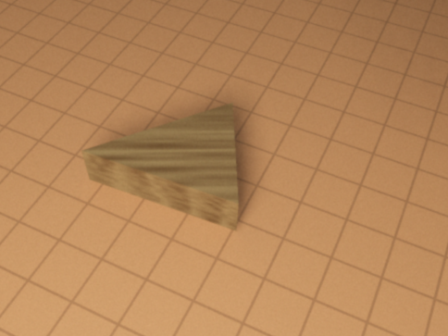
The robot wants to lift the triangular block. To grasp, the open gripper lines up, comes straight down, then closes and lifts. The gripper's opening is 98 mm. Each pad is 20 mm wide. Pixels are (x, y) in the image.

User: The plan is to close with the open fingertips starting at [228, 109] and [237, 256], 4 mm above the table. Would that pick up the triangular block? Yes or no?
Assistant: Yes
